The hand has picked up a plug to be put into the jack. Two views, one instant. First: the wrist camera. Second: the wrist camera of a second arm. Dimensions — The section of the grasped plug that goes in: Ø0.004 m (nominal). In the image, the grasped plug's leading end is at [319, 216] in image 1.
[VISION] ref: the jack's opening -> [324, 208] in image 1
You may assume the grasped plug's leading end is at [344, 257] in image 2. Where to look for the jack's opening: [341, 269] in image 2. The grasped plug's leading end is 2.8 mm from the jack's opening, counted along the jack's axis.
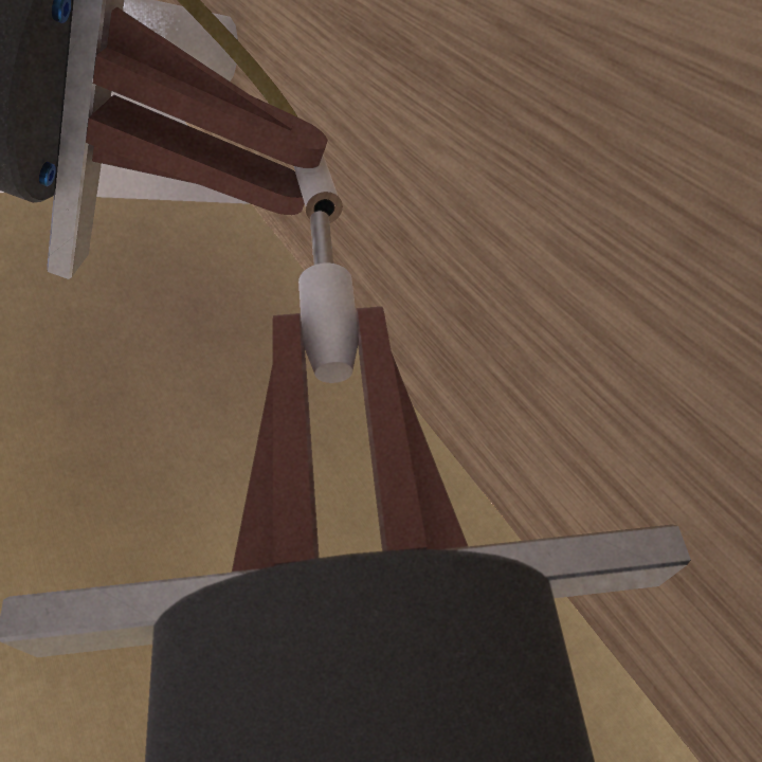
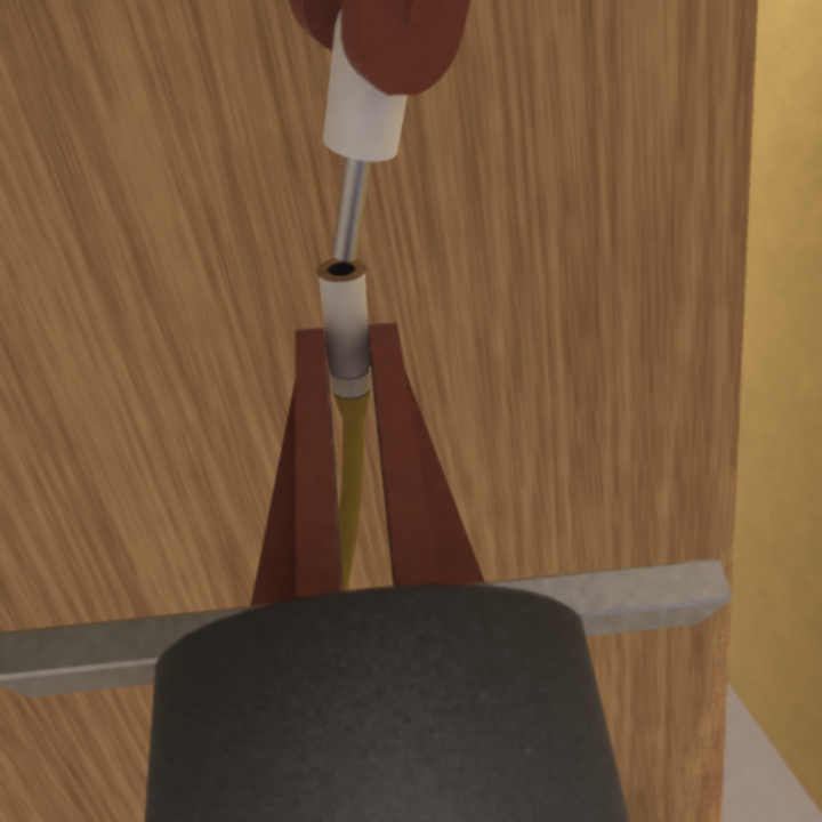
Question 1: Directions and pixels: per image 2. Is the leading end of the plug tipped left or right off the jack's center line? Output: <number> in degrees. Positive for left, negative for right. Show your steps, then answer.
Leading end at [344, 257]
20 mm back along its center line: [362, 130]
If it were straight, that would be at [333, 126]
The difference has a component of 28.7 px right
At about 7.27 px/mm, that's 28.7 / 7.27 = 3.9 mm
Its rear end leans asin(3.9 / 20) = 11° that way, so its leading end points left
=> 11
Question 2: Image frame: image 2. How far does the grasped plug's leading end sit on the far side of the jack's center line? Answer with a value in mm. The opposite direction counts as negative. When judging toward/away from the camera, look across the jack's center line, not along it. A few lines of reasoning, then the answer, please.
Image 2: leading end at [344, 257], jack at [341, 269]
Image 1: leading end at [319, 216], jack at [324, 208]
Let g be the gap along the axis, d the offset away from image 2's camera, and s the offset to the right in image 2
s ≈ 0.6 mm
In image 2 it looks 1.7 mm out along the axis: 0.88 g + 0.48 d = 1.7
In image 1 it looks -1.5 mm across the axis (right is positive): 0.81 d - 0.59 s = -1.5
Solving: g = 2.7 mm, d = -1.4 mm
=> -1.4
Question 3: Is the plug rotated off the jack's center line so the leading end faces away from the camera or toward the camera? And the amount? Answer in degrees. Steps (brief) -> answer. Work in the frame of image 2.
If it were straight, the plug would be seen about 62° from end-on
It's seen about 60° from end-on
Its rear end leans 62 - 60 = 2° toward the camera, so its leading end points away from the camera
=> away, 2 degrees
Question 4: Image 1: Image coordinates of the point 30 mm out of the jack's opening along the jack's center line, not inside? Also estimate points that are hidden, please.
[353, 299]
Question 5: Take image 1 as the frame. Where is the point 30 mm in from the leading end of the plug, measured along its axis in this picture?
[329, 330]
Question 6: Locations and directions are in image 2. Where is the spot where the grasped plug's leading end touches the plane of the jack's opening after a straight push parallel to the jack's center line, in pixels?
[345, 273]
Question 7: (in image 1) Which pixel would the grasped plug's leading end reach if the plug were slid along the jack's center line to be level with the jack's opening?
[317, 209]
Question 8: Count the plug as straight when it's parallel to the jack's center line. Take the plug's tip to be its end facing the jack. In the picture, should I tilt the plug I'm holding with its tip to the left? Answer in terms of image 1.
Yes
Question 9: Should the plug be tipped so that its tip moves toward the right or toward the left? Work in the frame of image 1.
Its tip should move toward the left.
